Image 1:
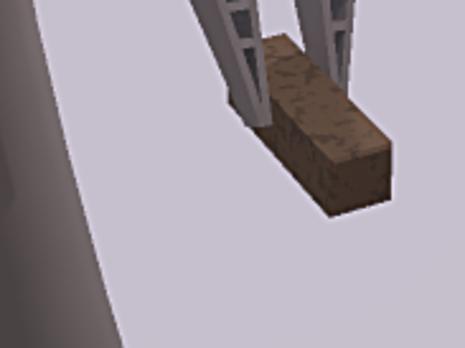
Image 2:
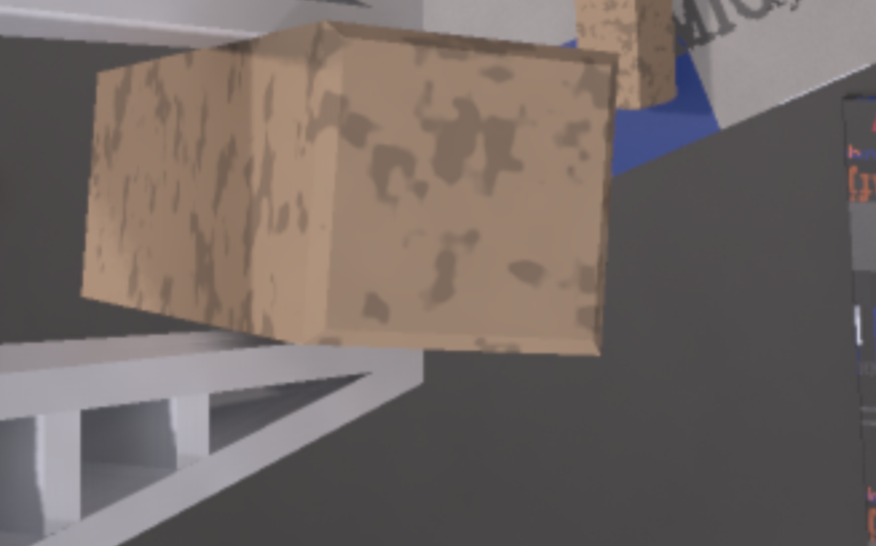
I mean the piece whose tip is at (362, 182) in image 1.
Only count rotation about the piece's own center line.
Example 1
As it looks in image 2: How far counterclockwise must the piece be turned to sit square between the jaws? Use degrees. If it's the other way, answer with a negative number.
4
